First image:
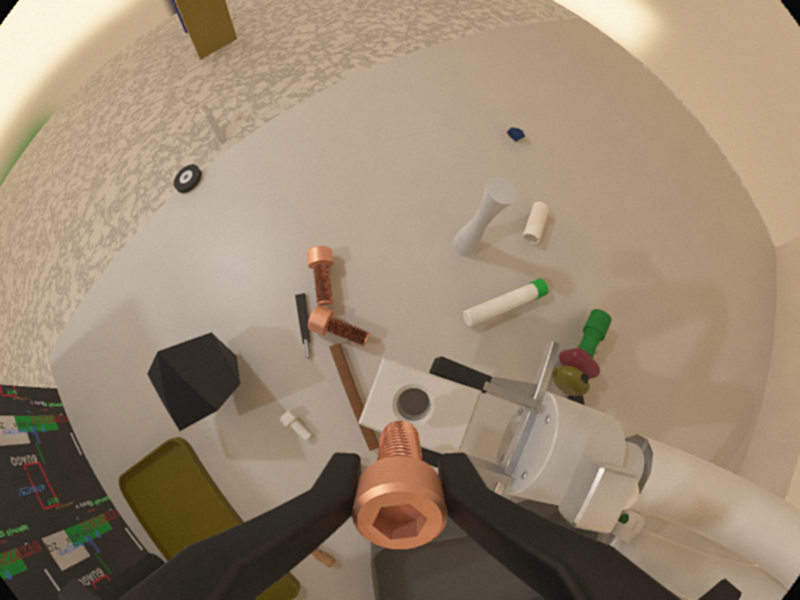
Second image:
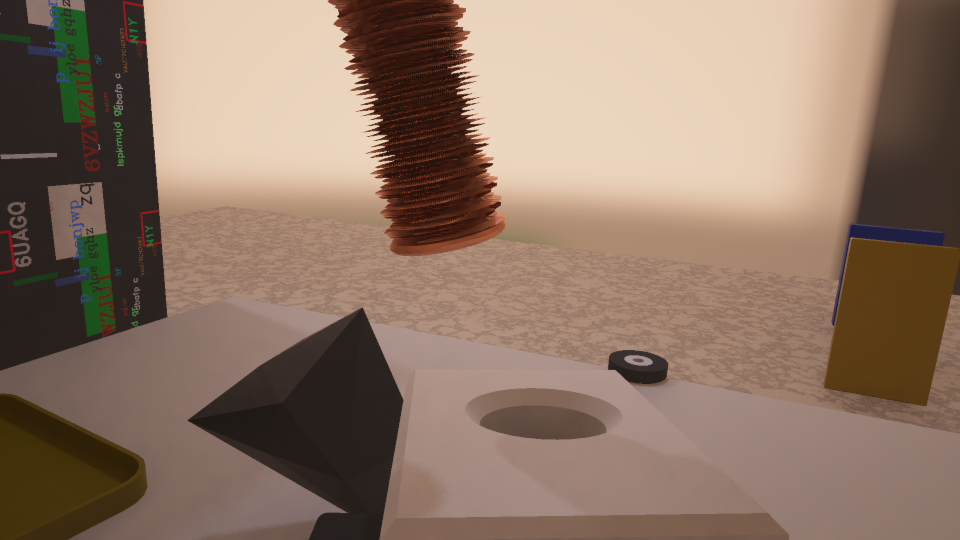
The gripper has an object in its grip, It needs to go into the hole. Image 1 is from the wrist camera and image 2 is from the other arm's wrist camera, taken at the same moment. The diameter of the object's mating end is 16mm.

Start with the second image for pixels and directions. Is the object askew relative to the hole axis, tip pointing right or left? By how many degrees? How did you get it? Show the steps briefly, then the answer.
Tip at [448, 239]
20 mm back along its center line: [414, 82]
If it were straight, that would be at [451, 82]
The difference has a component of 33.6 px left
At about 7.99 px/mm, that's 33.6 / 7.99 = 4.2 mm
Its back end leans asin(4.2 / 20) = 12° that way, so its tip points right
So: 12° right

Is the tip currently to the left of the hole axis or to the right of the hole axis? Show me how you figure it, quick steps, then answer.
Tip at [448, 239], hole at [543, 410]
Gap along the axis ≈ 22.6 mm
Pushed straight in, it lands at [446, 408]
Its miss has a component of 96.7 px left
Scale that way ≈ 7.47 px/mm
Offset = 96.7 / 7.47 = 12.9 mm
So: Left

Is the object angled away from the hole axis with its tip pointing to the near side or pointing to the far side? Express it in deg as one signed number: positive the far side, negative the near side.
9
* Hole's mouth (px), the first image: [413, 404]
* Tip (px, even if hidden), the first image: [399, 436]
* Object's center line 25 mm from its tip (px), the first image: [399, 467]
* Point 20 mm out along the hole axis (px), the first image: [413, 408]
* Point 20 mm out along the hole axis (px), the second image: [547, 261]
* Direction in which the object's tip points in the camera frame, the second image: [0.20, 0.95, 0.25]
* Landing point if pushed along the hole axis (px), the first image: [402, 428]

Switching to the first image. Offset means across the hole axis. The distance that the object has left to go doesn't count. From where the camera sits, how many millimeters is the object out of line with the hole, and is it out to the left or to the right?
5.5 mm, to the left

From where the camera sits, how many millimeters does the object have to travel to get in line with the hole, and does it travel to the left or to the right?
5.5 mm, to the right

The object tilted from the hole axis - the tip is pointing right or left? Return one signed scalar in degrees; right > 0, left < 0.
-3
